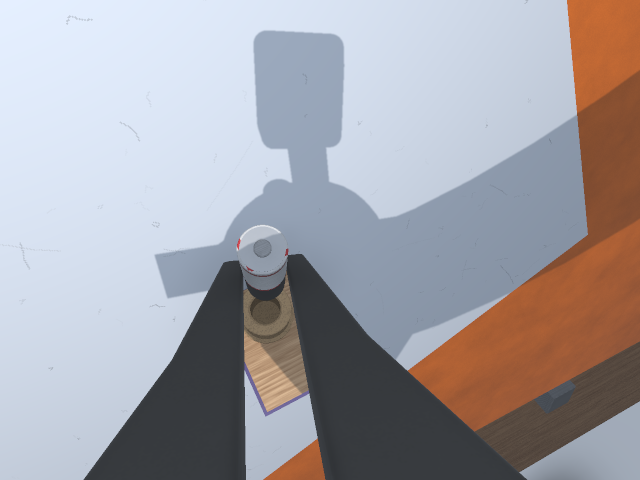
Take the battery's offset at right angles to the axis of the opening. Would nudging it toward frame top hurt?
Yes
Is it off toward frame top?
Yes
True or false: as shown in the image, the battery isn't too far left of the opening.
True
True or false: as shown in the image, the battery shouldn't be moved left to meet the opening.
False
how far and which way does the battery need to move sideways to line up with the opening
1.5 mm left
